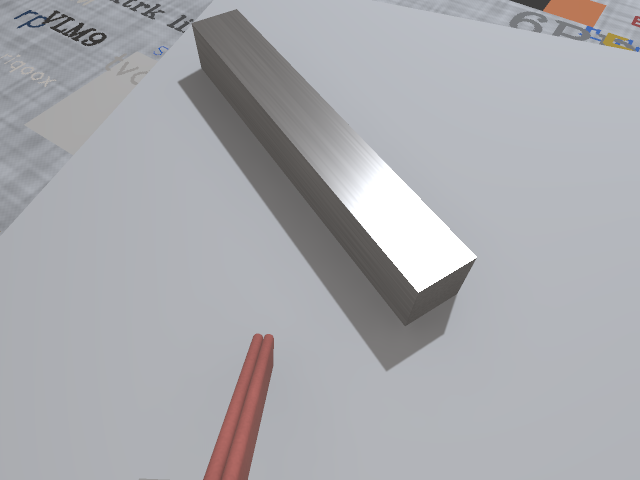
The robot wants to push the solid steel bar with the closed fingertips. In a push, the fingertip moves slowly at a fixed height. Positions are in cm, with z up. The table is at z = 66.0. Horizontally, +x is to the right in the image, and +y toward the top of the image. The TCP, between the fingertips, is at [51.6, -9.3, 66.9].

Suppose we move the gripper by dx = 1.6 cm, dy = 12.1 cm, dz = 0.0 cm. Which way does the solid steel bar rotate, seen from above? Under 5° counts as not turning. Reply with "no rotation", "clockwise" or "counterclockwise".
no rotation

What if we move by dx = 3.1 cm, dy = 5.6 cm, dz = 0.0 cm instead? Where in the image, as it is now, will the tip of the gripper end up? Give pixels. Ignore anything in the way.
[347, 221]

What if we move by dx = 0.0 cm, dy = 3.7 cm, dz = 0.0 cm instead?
[269, 259]

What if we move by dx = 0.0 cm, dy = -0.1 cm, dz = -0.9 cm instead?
[264, 363]

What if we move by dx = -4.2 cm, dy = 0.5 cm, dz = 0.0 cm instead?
[142, 337]

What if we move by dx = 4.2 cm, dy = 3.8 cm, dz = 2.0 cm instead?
[384, 226]
